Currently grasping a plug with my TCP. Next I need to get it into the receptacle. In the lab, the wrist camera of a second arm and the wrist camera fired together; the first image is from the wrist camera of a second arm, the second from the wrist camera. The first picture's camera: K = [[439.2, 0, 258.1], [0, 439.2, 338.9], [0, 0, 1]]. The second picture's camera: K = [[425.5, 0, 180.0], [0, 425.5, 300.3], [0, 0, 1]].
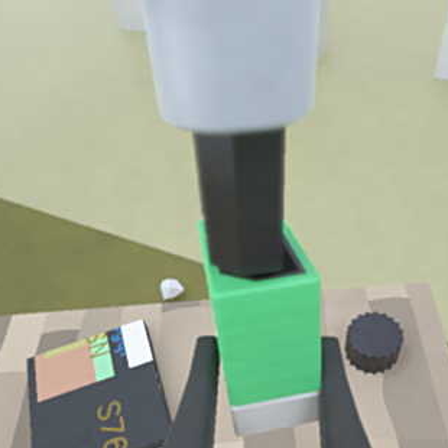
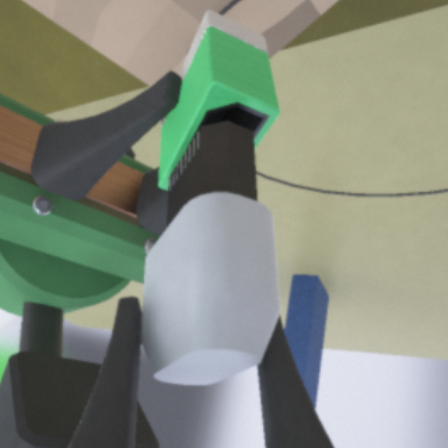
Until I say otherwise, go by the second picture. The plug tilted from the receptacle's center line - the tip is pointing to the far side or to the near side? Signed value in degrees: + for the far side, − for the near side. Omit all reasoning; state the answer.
-8.1
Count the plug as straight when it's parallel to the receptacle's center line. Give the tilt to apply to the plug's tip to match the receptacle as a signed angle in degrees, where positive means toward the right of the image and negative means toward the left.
-2.1°
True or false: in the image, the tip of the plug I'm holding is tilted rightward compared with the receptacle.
True
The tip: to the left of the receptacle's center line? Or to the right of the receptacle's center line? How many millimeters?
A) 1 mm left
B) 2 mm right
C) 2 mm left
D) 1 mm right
C
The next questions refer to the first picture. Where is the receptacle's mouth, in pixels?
(250, 243)
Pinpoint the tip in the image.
(236, 233)
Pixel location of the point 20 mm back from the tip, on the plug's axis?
(225, 48)
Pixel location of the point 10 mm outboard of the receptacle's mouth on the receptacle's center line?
(242, 164)
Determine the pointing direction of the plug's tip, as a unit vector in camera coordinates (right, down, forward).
[0.02, 0.71, 0.70]
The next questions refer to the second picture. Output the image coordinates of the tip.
(204, 159)
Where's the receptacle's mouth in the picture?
(214, 153)
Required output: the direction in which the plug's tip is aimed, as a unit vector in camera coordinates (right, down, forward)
[0.03, -0.91, 0.42]
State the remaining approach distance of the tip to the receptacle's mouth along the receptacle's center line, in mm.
2 mm
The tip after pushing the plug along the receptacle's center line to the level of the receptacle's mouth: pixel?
(204, 152)
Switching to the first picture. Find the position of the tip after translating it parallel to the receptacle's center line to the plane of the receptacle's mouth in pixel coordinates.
(238, 247)
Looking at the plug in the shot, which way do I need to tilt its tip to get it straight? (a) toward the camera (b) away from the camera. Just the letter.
a
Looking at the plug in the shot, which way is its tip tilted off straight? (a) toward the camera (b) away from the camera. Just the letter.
b
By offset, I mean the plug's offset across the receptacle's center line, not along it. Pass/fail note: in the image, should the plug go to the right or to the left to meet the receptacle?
To the right
